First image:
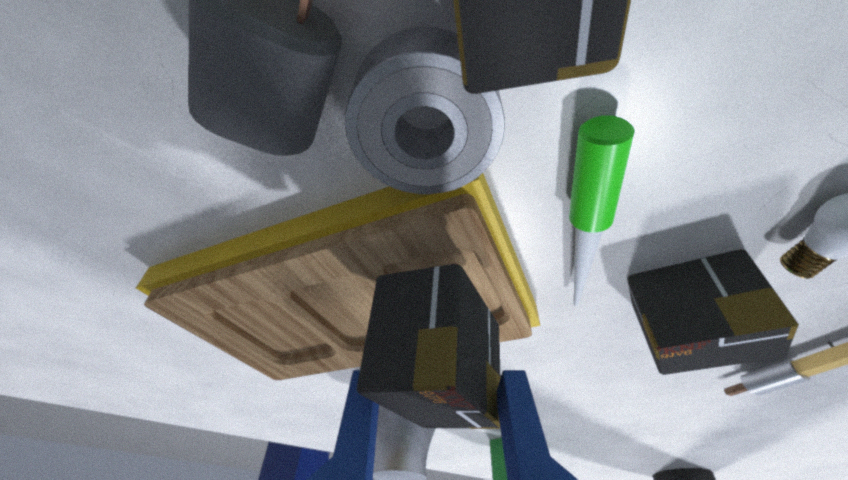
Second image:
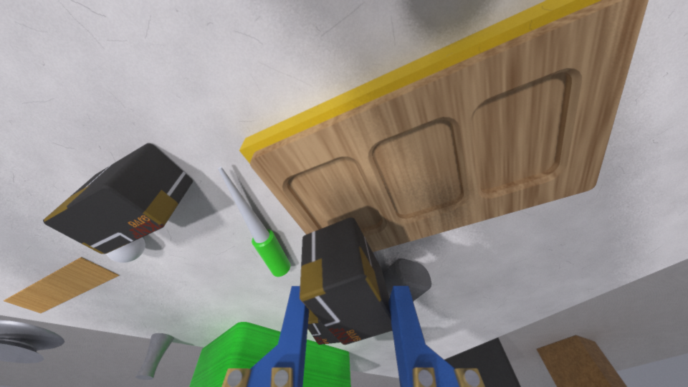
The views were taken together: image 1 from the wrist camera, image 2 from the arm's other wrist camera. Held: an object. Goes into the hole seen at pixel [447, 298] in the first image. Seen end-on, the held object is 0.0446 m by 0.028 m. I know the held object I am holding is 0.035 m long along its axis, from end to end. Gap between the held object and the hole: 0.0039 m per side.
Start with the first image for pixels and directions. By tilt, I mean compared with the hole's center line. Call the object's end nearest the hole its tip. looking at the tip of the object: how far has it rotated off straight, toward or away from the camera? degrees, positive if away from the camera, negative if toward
-6°
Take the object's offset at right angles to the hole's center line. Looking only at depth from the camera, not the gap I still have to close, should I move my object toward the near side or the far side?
Toward the far side.
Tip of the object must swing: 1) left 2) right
1
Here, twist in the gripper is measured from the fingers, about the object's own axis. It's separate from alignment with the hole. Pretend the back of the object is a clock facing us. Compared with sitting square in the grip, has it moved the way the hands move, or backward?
It has moved backward, 24°.
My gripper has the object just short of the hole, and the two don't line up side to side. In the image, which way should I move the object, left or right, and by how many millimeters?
Right, 2 mm
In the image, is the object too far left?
Yes
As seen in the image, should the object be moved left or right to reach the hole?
Right
